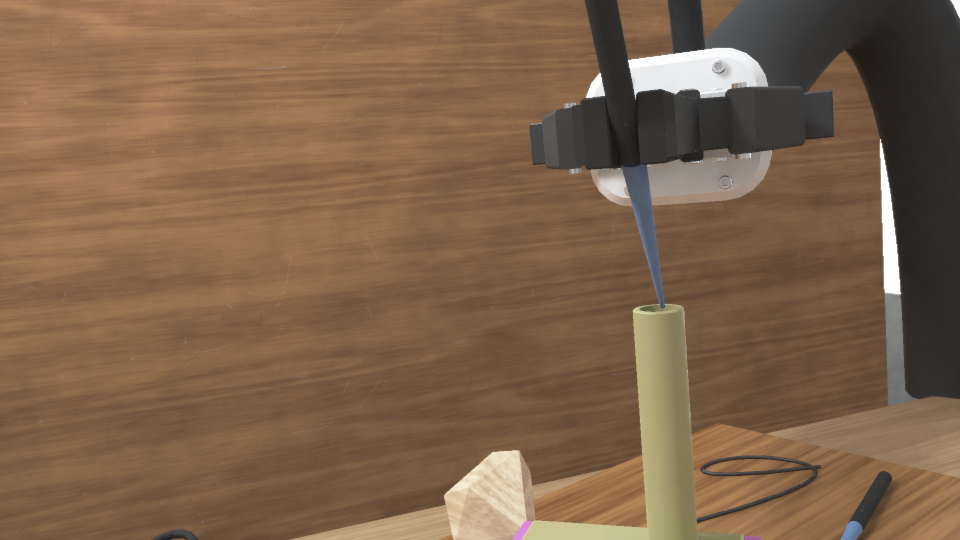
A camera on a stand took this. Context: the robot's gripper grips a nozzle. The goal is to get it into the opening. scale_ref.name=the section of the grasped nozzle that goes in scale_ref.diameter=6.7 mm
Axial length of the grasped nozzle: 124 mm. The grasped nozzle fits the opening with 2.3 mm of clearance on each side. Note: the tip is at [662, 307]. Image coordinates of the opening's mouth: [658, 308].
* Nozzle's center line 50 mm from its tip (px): [635, 170]
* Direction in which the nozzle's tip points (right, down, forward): [0.28, 0.75, 0.60]
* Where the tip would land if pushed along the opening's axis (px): [662, 308]
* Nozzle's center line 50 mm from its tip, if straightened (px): [652, 140]
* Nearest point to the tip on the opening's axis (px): [658, 306]

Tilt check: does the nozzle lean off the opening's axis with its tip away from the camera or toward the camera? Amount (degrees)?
Away, 33 deg

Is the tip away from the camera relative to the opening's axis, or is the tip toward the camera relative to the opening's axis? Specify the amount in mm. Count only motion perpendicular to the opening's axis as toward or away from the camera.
Toward, 1.3 mm
